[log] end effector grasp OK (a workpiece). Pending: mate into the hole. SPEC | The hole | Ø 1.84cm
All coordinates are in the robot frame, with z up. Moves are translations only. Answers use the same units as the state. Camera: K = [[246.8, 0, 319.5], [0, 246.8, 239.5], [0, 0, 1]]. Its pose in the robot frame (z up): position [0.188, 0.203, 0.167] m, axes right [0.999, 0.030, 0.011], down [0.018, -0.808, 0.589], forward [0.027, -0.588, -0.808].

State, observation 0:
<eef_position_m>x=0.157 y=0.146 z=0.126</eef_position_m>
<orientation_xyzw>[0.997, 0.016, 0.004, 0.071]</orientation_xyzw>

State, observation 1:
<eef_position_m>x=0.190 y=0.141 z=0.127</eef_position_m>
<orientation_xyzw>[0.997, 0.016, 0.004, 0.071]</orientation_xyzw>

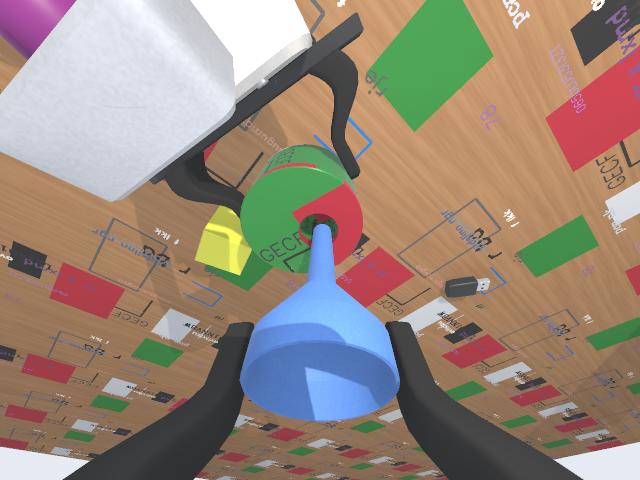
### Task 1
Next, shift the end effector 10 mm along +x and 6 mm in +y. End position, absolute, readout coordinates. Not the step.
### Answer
x=0.200 y=0.147 z=0.127
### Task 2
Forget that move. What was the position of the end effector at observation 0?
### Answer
x=0.157 y=0.146 z=0.126
